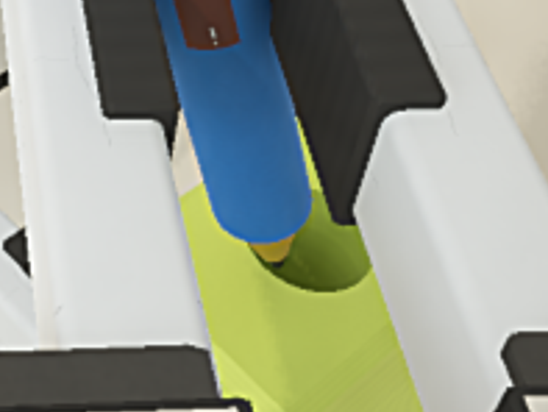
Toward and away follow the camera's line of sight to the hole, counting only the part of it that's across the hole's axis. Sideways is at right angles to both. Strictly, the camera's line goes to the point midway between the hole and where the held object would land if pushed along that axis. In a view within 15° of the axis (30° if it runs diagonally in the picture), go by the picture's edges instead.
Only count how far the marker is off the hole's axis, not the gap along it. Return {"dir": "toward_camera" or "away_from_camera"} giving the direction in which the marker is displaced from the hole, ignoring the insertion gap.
{"dir": "toward_camera"}

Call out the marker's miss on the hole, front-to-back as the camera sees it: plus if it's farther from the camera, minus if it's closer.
-7 mm

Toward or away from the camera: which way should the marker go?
Away from the camera

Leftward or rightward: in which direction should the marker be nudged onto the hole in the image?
Rightward

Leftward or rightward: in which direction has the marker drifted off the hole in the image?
Leftward

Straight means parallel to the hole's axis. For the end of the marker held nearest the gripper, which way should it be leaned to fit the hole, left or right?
right

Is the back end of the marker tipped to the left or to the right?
left

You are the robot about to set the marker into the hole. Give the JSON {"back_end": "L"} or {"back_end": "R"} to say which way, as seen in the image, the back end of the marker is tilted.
{"back_end": "L"}

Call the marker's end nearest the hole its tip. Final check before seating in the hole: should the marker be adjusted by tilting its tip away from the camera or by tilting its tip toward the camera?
It should be adjusted by tilting its tip 12° toward the camera.
